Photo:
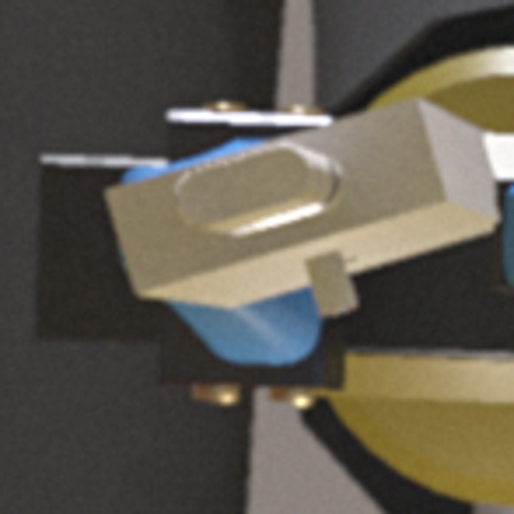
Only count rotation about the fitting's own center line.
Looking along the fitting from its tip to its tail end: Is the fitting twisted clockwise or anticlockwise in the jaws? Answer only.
anticlockwise
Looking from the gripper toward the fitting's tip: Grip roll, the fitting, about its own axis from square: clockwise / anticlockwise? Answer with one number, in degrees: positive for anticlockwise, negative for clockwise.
-19
